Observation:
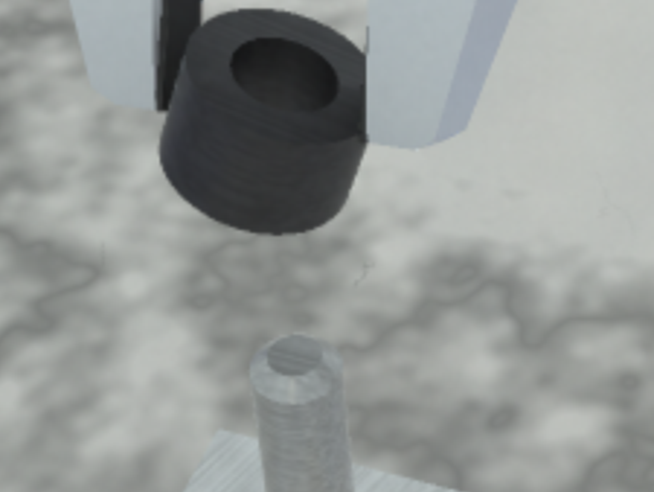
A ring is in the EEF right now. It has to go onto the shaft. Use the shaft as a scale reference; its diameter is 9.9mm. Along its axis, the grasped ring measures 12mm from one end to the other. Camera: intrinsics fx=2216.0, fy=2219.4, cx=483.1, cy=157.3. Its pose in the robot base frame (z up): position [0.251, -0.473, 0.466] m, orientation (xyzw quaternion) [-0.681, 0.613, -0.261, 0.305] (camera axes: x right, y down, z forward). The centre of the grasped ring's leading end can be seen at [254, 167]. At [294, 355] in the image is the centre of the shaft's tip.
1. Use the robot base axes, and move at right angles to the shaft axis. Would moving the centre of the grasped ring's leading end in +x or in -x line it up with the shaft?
+x
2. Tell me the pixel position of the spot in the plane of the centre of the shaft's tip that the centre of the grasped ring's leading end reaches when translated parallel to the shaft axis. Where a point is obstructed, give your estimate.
[279, 370]
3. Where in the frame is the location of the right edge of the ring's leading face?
[348, 178]
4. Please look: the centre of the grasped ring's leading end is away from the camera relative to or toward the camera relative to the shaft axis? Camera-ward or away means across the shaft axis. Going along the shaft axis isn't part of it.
Toward
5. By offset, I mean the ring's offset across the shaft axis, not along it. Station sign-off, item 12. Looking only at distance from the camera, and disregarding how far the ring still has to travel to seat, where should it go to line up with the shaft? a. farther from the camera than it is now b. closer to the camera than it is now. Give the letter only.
a
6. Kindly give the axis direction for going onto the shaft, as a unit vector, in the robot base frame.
[0.00, 0.00, -1.00]
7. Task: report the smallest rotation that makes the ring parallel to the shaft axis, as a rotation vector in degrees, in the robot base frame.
[-18, -4, 0]
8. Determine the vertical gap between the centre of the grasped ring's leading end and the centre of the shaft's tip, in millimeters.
28.7
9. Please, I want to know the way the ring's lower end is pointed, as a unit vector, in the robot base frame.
[-0.06, 0.31, -0.95]
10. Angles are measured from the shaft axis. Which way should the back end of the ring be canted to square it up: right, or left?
It should be canted left.
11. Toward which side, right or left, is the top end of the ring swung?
right
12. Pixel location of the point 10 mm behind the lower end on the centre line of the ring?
[280, 89]
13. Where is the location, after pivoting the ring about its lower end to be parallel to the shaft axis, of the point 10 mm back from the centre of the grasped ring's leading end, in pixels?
[245, 87]
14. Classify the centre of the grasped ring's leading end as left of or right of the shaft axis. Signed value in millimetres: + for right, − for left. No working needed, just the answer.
-1.8
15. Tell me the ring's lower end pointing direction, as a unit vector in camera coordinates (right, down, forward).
[-0.30, 0.72, 0.63]
